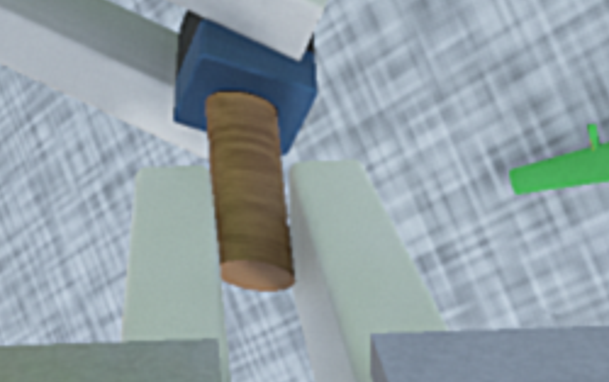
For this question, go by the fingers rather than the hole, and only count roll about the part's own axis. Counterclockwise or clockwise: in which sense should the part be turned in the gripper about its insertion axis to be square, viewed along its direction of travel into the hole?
Counterclockwise
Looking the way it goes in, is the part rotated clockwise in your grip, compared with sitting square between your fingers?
Yes
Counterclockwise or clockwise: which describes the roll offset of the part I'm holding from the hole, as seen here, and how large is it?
Counterclockwise, 4°.
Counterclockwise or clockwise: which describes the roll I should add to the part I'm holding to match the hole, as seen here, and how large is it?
Clockwise, 4°.
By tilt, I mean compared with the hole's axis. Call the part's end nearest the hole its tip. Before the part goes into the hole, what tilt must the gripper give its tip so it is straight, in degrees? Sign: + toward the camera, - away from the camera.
-4°
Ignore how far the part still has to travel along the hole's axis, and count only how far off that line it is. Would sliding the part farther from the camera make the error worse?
No
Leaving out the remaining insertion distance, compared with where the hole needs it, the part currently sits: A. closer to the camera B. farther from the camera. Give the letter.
A
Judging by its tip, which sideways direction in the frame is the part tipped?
Left
